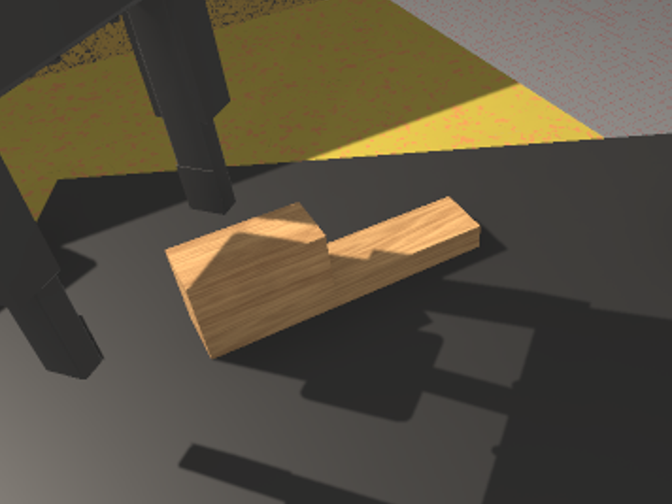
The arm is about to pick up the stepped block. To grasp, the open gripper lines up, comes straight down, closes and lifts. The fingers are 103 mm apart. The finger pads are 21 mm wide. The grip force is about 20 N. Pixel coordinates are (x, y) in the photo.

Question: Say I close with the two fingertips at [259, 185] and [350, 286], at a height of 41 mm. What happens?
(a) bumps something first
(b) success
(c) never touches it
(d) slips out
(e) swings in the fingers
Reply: b
